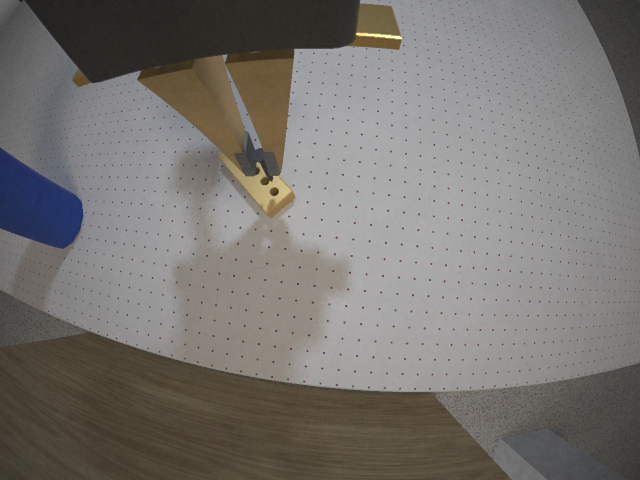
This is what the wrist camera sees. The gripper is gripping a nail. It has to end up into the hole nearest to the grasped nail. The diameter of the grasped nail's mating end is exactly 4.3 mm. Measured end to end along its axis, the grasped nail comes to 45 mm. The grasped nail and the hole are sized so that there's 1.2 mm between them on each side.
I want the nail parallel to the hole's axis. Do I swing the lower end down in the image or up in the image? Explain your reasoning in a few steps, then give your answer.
Lower end at (272,181)
30 mm back along its center line: (264,164)
If it were straight, that would be at (263,167)
The difference has a component of 2.5 px up in the image
At about 1.4 px/mm, that's 2.5 / 1.4 = 1.8 mm
Its top leans asin(1.8 / 30) = 3° that way, so its lower end points down in the image
Answer: up
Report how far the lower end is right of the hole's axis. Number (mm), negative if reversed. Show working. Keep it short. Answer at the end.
Lower end at (272,181), hole at (274,191)
Gap along the axis ≈ 20.0 mm
Pushed straight in, it lands at (276,189)
Its miss has a component of 2.3 px right
Scale that way ≈ 1.2 px/mm
Offset = 2.3 / 1.2 = 1.9 mm
Answer: 1.9
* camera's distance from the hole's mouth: 24.4 cm
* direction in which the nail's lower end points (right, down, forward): [0.02, 0.19, 0.98]
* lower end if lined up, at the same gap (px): (269,184)
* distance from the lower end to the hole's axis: 2.9 mm
